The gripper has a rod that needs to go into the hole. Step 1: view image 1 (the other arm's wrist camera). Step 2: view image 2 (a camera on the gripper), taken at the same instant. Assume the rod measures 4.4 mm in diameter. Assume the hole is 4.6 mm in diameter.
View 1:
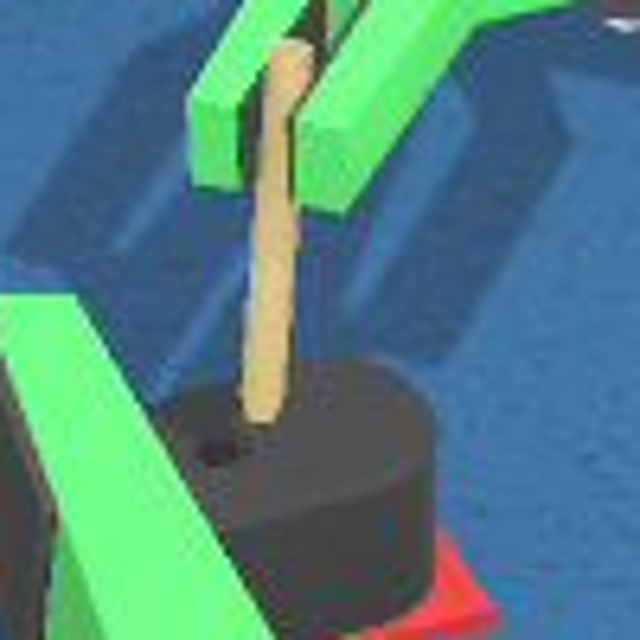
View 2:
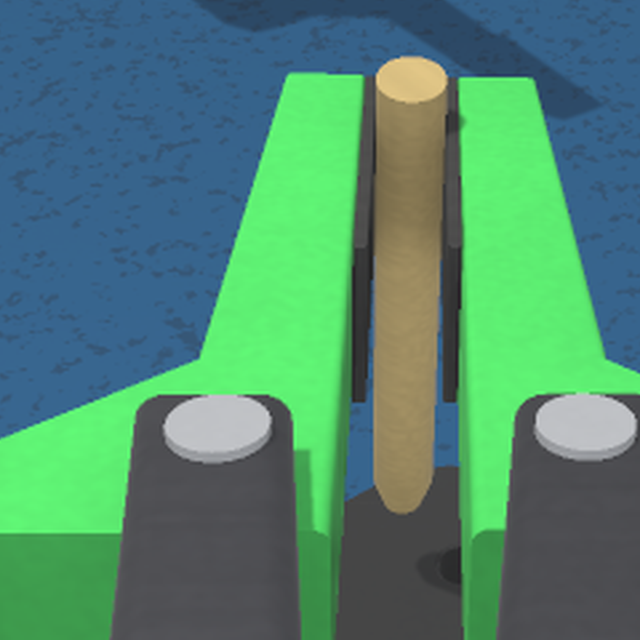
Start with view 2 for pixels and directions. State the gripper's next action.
Swing the rod's tail end 15° further from the camera, pivoting on its tip. Shift the rod 5.2 mm to the right. Then slide it straight in.
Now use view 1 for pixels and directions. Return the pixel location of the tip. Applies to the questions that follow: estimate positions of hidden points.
(260, 416)
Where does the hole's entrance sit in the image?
(216, 451)
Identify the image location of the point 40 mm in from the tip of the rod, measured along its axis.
(289, 57)
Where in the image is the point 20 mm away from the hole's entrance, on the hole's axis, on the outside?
(206, 306)
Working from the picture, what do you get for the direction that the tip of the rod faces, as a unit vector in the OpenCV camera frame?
[-0.01, 0.91, 0.42]
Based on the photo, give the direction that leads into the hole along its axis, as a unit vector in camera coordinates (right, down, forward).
[0.13, 0.79, 0.60]
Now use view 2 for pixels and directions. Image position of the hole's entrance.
(468, 563)
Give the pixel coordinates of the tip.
(402, 497)
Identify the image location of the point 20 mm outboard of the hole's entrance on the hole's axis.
(481, 343)
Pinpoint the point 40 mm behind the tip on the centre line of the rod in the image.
(411, 93)
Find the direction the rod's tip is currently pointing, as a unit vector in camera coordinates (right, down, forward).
[-0.10, 0.77, 0.63]
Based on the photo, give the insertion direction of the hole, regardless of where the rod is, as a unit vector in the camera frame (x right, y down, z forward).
[-0.09, 0.91, 0.41]
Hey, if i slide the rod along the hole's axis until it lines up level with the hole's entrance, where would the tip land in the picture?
(399, 565)
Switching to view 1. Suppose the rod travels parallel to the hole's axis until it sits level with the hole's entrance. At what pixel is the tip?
(262, 461)
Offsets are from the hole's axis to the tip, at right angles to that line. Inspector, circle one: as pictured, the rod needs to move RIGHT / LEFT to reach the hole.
Left
